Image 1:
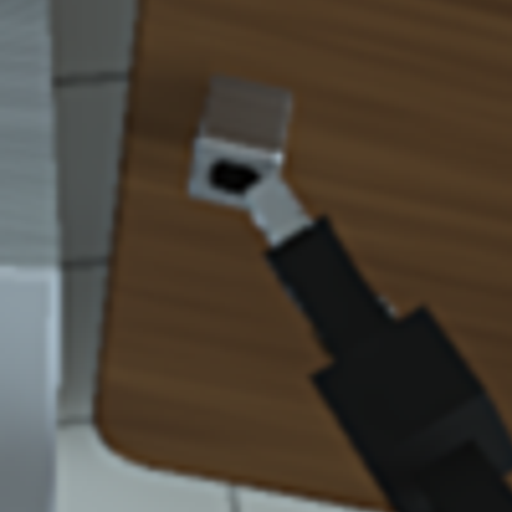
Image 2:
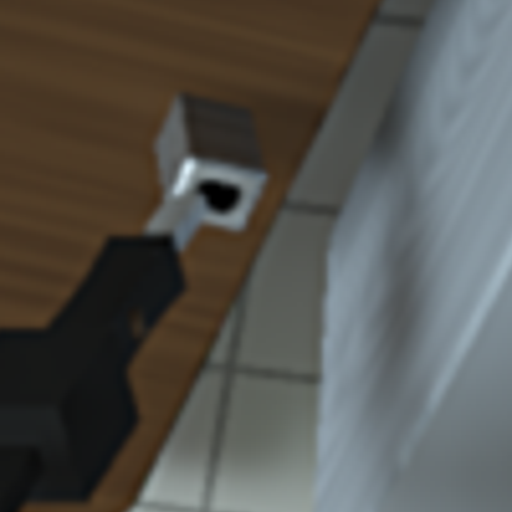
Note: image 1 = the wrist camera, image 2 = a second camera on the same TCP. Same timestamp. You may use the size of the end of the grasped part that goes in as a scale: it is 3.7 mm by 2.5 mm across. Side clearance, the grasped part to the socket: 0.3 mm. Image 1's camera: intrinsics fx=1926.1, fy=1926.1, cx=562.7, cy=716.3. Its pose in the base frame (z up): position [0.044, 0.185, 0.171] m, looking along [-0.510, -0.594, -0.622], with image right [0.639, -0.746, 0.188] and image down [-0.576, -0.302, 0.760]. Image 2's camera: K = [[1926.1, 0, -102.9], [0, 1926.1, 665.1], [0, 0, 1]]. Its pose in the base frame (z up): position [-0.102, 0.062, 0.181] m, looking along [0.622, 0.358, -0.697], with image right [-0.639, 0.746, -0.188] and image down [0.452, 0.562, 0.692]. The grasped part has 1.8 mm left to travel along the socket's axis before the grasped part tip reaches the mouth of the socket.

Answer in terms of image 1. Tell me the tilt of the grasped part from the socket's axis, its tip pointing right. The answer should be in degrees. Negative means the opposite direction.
-25.6
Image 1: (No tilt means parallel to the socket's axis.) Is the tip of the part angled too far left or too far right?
Too far left
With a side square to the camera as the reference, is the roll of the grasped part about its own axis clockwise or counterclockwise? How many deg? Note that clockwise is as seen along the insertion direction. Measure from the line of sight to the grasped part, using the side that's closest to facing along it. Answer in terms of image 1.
Hard to tell from this view: somewhere between 12.0° clockwise and 22.0° counterclockwise. I'd look again from closer, or from another side.
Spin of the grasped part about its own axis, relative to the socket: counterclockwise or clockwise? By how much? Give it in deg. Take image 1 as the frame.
Hard to tell from this view: somewhere between 9.0° counterclockwise and 41.0° counterclockwise. I'd look again from closer, or from another side.
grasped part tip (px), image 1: x=264, y=193
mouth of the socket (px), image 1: x=234, y=178
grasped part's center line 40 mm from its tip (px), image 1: x=455, y=477
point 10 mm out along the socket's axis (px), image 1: x=220, y=245
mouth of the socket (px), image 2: x=216, y=196
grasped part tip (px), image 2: x=187, y=205
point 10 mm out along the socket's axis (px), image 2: x=229, y=263
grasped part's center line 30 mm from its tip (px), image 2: x=55, y=393
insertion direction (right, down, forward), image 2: [0.00, -0.74, 0.67]
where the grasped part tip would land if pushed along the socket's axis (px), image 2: x=185, y=193
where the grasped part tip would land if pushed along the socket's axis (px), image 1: x=266, y=181
